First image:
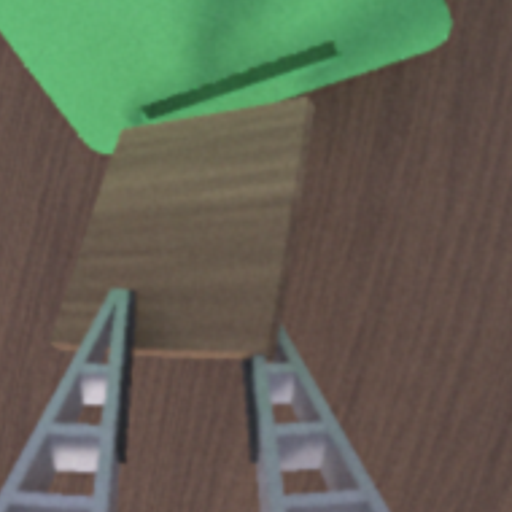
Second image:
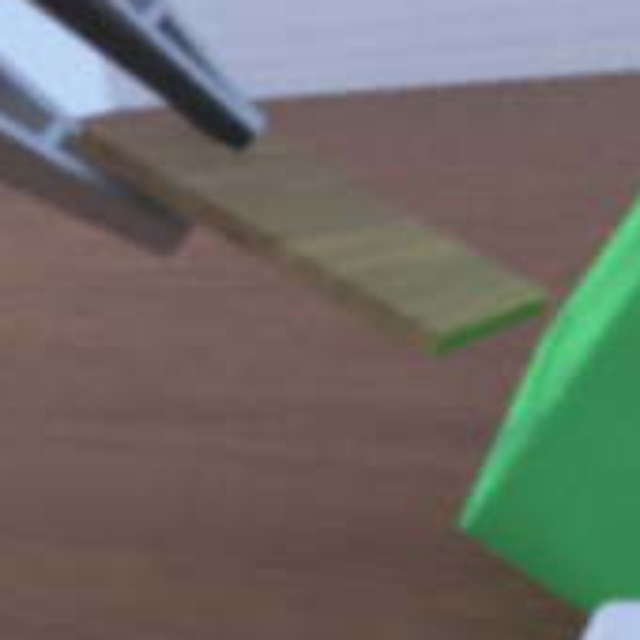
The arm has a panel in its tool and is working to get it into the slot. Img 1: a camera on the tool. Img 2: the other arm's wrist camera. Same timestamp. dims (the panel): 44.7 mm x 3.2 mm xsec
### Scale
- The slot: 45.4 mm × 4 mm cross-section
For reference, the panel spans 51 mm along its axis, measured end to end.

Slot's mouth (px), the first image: [235, 84]
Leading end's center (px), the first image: [211, 118]
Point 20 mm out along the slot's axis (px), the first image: [229, 149]
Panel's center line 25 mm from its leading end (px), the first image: [184, 223]
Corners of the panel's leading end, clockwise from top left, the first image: [121, 128], [308, 95], [314, 105], [128, 137]
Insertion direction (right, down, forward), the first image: [0.09, -0.61, 0.79]
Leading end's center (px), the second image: [497, 324]
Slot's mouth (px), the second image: [545, 362]
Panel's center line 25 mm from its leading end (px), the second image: [331, 229]
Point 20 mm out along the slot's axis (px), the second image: [410, 270]
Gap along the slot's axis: 7.4 mm
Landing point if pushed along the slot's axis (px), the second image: [545, 357]
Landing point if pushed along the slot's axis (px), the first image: [214, 95]

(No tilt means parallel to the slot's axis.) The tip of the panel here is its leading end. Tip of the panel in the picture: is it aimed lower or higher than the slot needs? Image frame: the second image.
higher

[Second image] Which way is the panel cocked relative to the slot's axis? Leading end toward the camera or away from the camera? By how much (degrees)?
13 degrees toward

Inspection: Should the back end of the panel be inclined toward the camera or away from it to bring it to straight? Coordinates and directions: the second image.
The back end should be inclined 13° toward the camera.

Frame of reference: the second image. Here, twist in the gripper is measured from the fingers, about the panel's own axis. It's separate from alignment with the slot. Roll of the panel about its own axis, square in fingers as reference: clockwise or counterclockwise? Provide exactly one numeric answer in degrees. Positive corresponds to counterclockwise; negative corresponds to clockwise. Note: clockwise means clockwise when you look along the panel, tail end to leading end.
30

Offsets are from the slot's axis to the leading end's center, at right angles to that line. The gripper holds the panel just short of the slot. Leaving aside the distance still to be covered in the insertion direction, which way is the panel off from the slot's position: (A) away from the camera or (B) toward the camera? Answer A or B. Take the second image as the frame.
A

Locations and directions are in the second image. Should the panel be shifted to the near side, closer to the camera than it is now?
Yes
